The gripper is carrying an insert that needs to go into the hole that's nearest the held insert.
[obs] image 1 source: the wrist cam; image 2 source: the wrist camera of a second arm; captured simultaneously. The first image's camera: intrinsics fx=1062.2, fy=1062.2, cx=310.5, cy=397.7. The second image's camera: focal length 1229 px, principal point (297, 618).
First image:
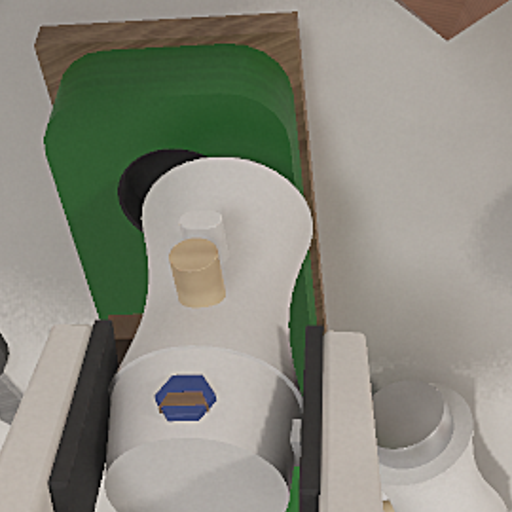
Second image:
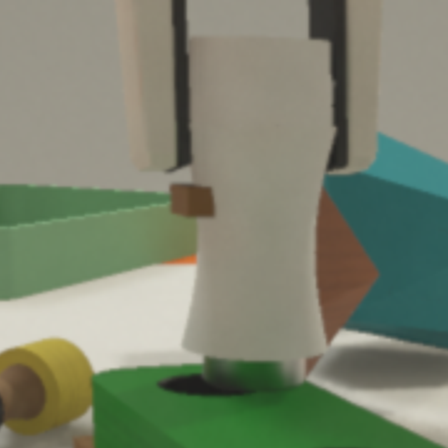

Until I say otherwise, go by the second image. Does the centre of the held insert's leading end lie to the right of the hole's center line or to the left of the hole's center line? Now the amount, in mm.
Right, 8 mm
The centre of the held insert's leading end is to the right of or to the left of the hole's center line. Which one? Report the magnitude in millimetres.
Right, 8 mm
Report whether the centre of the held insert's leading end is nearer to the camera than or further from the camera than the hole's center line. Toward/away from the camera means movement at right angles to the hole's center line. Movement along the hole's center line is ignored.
Further
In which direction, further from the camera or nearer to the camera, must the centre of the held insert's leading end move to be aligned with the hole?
Nearer
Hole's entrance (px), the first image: (180, 199)
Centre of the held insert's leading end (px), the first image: (230, 199)
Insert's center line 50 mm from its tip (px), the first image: (202, 441)
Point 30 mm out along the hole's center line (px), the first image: (158, 332)
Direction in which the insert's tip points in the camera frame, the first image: [0.03, -0.77, 0.64]
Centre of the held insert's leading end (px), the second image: (253, 381)
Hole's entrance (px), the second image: (211, 384)
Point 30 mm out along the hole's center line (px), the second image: (212, 215)
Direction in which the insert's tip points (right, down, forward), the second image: [-0.03, 0.92, 0.39]
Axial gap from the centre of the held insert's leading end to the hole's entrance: 0 mm
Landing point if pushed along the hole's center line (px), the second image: (253, 382)
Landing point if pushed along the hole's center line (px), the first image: (230, 199)
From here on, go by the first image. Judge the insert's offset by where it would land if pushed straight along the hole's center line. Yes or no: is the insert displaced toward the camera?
Yes
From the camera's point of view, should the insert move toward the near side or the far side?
Toward the far side.
